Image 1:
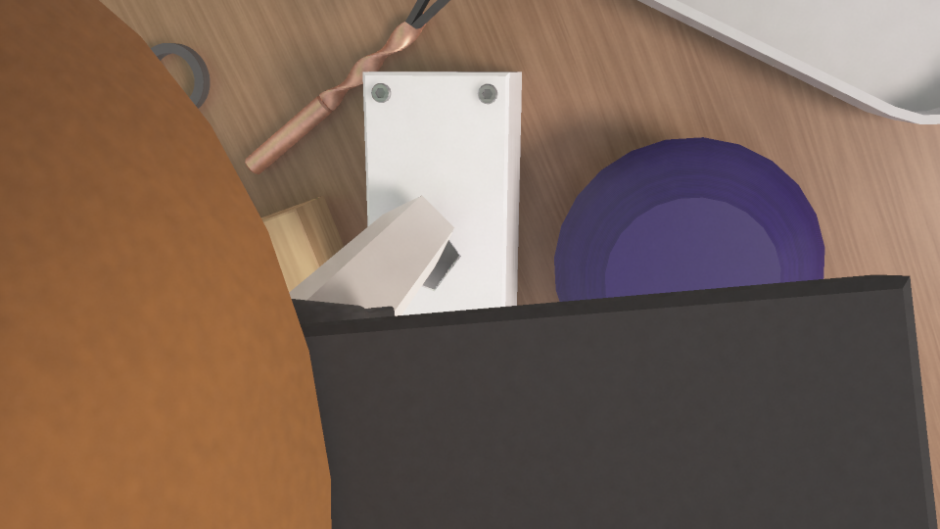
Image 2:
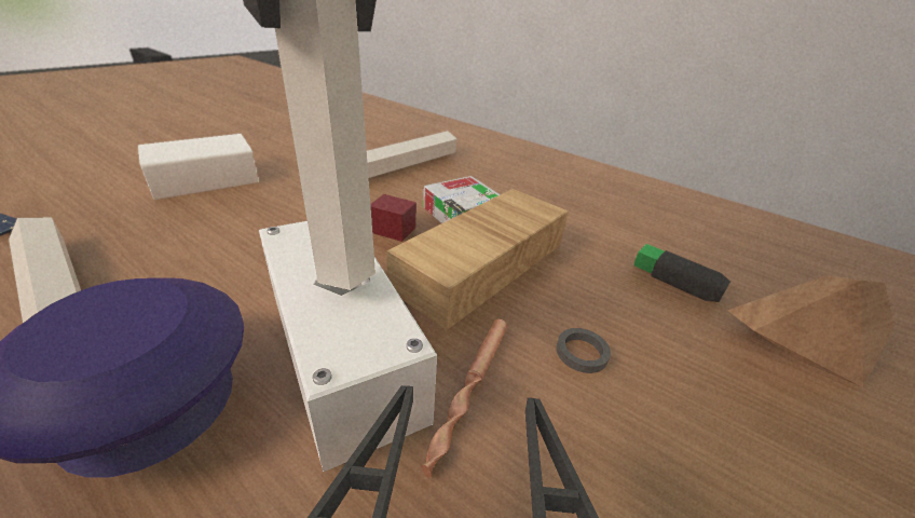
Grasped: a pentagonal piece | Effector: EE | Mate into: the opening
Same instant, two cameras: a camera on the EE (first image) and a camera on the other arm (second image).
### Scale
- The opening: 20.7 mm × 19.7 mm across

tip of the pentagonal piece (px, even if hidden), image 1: (417, 232)
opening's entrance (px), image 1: (422, 254)
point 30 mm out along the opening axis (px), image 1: (395, 284)
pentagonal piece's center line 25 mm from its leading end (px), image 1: (394, 257)
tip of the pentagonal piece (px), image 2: (346, 274)
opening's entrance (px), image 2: (342, 277)
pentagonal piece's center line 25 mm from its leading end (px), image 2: (338, 212)
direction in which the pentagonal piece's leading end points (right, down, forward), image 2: [-0.05, 0.84, 0.55]
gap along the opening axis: 7.1 mm
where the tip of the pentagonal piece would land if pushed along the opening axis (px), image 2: (347, 289)
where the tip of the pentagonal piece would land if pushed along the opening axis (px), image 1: (423, 227)

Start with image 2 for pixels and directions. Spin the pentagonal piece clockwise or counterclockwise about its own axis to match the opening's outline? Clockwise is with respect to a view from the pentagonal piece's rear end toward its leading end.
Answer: clockwise

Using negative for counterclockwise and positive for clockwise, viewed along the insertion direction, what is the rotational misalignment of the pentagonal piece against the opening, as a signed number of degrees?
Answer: -9°

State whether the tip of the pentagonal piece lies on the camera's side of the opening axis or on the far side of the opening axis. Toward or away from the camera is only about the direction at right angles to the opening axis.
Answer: camera's side

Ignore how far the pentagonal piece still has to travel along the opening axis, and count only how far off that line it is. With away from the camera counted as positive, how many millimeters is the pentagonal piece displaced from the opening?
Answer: -7.9 mm

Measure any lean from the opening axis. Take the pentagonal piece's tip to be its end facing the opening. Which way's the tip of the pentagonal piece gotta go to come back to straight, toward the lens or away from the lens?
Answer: Away

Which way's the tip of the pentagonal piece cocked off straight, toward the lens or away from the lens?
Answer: Toward

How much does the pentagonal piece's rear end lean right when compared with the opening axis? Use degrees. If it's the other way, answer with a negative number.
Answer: -1
